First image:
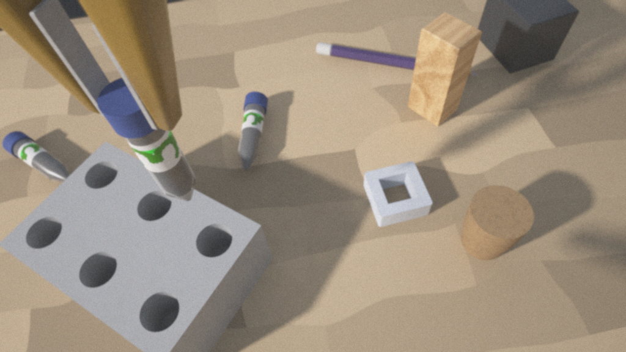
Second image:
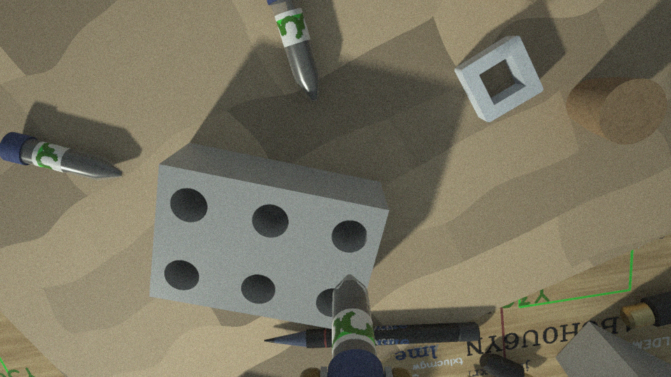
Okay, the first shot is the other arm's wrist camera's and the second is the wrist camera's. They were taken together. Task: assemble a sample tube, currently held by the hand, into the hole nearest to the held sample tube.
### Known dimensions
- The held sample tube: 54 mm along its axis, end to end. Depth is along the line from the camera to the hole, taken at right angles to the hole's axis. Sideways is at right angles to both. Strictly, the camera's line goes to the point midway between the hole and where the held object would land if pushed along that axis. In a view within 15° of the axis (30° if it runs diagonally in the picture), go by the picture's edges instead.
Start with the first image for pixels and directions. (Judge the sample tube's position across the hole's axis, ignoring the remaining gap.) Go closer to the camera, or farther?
Closer.
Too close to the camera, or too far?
Too far.
